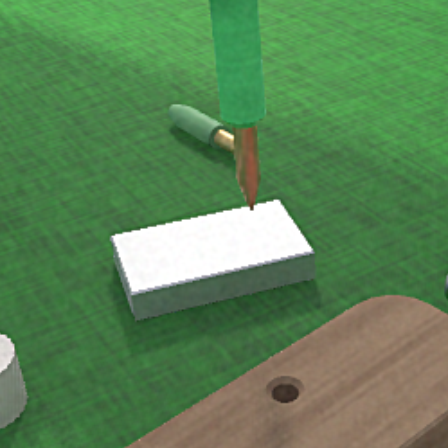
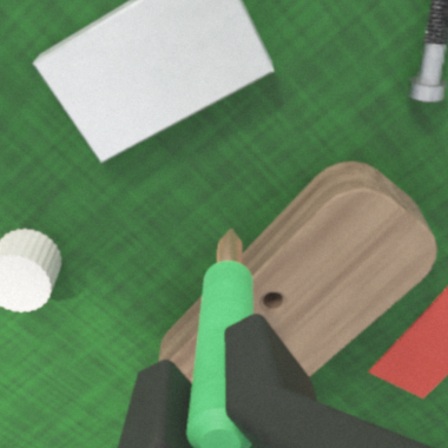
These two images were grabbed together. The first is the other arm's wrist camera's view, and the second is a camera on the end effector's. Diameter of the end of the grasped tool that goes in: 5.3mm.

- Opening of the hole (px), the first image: (285,389)
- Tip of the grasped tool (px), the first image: (251,210)
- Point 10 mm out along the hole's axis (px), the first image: (283,352)
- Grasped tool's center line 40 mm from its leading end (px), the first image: (236,37)
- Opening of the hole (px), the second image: (273,302)
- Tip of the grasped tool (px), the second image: (231,230)
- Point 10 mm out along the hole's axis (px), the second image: (275,324)
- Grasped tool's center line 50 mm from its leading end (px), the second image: (224,366)
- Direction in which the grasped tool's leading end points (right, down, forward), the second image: [0.03, -0.51, 0.86]
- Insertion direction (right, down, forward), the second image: [0.00, -0.56, 0.83]
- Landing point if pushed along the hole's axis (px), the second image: (230,189)
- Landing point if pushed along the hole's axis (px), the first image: (256,284)

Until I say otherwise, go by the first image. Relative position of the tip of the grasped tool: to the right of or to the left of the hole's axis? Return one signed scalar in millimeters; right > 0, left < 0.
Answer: -5.0

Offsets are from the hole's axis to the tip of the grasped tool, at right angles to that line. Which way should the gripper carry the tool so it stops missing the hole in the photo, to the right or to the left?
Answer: It should carry it to the right.

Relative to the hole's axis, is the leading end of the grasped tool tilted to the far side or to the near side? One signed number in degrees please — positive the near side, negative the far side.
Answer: 3

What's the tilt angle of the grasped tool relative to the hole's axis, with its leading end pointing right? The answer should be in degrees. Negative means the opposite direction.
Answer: 1

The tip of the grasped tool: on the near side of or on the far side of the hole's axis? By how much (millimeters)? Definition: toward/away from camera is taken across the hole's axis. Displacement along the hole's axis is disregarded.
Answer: Far side, 36.9 mm

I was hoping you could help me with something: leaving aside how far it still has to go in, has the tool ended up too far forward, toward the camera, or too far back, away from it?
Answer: back

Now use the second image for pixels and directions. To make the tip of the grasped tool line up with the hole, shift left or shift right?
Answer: Right
